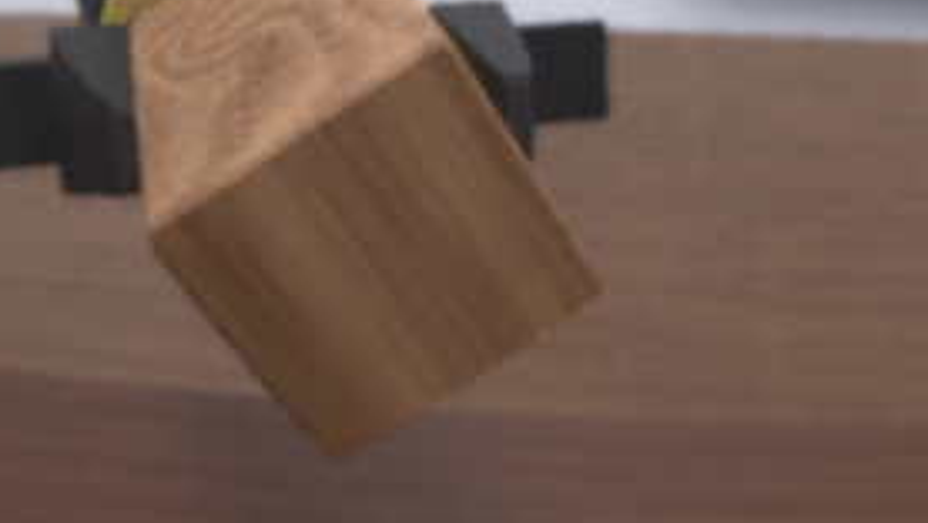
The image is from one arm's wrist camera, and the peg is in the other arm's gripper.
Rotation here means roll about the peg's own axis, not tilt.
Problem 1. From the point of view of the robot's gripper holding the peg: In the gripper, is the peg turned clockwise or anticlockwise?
clockwise
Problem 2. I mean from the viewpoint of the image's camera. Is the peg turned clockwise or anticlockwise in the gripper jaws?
anticlockwise
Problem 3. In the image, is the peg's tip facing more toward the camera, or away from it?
toward
